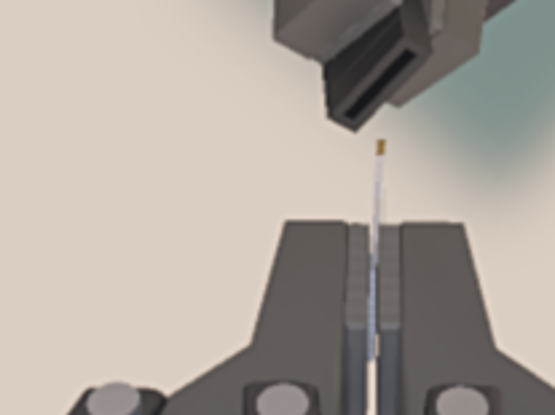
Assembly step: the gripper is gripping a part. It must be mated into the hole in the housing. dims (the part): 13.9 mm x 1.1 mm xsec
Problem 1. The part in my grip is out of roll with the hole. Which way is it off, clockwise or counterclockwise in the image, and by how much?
Counterclockwise, by 37.6°.

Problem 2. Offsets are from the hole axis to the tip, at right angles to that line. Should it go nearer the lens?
Yes

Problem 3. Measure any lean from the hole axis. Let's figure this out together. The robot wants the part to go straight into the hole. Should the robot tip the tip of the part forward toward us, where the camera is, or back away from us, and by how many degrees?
Forward toward us, 10.9 degrees.

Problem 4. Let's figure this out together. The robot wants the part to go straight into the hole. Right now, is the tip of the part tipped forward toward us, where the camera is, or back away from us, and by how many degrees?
Back away from us, 10.9 degrees.

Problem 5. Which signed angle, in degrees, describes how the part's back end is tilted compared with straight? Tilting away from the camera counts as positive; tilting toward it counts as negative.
-10.9°

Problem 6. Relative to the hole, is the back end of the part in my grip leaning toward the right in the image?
No

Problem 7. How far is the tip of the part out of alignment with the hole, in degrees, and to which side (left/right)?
6.6 degrees, right

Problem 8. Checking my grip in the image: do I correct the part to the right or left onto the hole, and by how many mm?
Right, 1.8 mm

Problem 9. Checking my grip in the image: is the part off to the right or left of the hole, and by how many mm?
Left, 1.8 mm

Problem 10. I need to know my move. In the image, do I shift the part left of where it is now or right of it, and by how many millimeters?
Right of it, 1.8 mm
